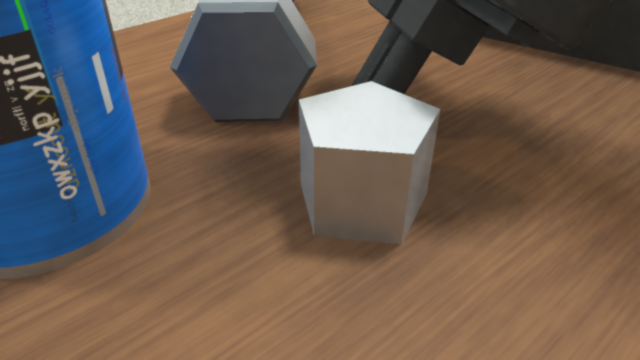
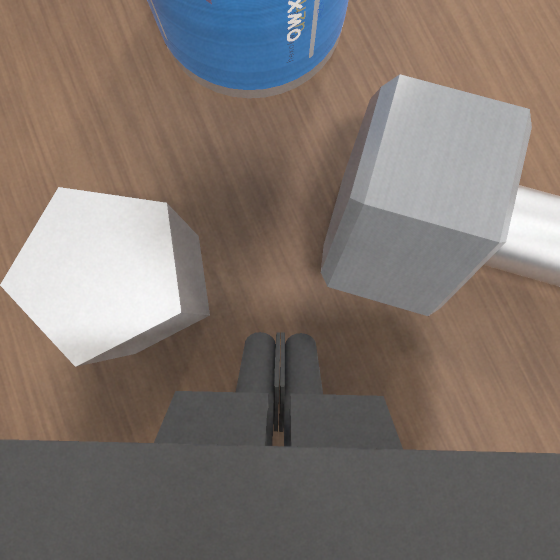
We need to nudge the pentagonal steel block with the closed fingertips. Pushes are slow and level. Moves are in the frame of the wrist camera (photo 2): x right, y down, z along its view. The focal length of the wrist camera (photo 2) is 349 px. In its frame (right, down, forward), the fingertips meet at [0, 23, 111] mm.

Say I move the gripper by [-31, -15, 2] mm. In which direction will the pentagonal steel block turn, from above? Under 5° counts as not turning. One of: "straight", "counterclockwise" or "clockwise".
straight
